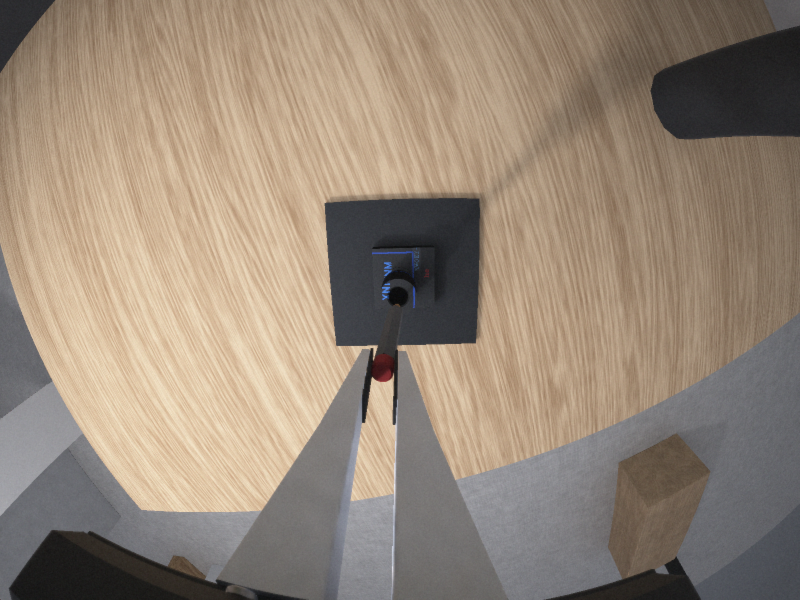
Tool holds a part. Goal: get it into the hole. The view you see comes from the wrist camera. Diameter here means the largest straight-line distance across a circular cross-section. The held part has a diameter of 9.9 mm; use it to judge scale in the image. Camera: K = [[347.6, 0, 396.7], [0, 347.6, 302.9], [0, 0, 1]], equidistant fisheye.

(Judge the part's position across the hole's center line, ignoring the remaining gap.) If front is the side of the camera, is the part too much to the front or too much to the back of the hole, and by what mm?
Too much to the back, 2.9 mm.
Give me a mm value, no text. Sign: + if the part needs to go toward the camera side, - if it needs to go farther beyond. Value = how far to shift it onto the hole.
2.9
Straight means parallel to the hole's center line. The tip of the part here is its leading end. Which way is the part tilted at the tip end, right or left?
Right
